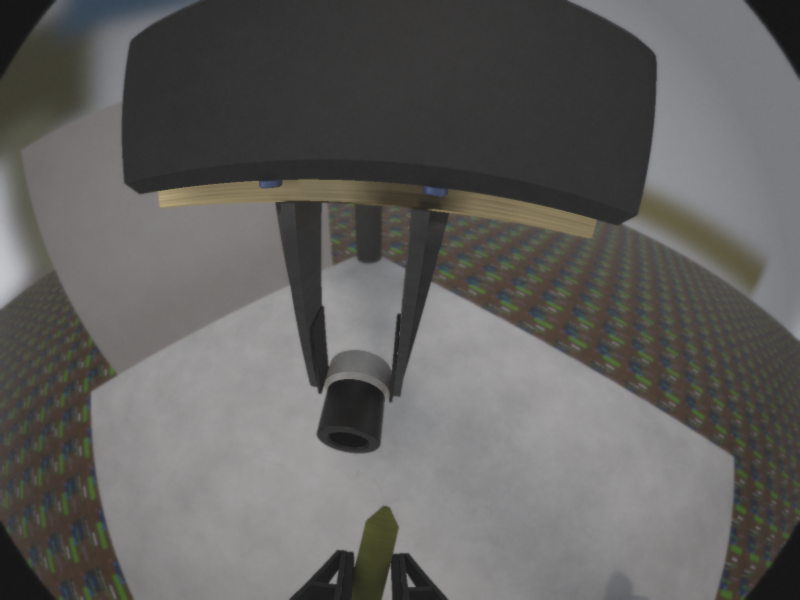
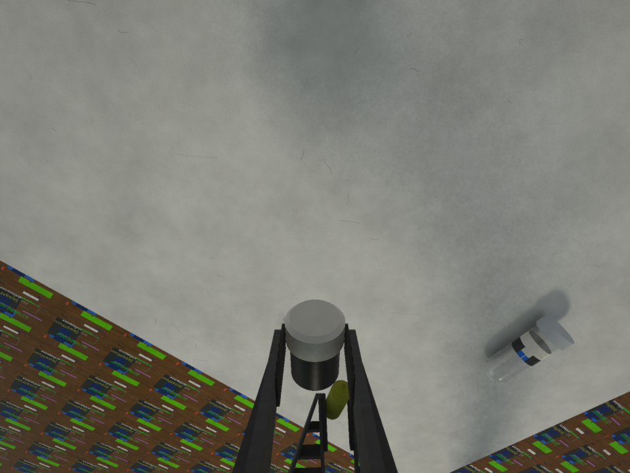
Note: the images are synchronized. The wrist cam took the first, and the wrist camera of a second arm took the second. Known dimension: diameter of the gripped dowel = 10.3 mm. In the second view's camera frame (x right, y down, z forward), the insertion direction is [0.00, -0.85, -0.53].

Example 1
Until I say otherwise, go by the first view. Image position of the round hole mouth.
(348, 441)
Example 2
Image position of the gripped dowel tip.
(386, 506)
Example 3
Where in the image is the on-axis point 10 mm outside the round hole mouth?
(343, 469)
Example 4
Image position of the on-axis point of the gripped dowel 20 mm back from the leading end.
(373, 562)
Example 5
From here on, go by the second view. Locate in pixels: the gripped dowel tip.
(343, 385)
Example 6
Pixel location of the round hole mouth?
(315, 370)
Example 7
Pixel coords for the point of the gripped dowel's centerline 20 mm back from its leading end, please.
(336, 399)
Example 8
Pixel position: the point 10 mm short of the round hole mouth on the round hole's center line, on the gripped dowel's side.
(315, 384)
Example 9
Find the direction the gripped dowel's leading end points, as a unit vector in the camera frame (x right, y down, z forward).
[0.13, -0.66, -0.74]
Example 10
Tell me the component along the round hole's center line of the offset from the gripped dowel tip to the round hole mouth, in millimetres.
19 mm
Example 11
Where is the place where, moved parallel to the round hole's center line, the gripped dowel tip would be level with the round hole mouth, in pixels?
(345, 359)
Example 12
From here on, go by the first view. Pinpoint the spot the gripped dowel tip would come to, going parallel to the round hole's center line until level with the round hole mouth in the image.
(390, 453)
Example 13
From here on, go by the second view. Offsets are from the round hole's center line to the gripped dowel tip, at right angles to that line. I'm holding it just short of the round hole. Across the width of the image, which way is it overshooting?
To the right.
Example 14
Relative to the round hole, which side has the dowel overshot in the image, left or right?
Right
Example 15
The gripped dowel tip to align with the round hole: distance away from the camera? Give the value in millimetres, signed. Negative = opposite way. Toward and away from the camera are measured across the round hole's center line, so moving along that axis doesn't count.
-7
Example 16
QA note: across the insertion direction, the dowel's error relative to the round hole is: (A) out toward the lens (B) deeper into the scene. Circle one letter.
B
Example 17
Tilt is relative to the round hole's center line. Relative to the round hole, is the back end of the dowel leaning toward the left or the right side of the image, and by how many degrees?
Toward the left side, 8 degrees
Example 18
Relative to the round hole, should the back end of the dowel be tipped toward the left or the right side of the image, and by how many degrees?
Toward the right side, 8 degrees
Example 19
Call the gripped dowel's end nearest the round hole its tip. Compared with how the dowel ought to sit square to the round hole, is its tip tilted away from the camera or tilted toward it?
Toward it
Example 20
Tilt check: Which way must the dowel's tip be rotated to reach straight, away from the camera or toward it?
The tip must be rotated 16° away from the camera.
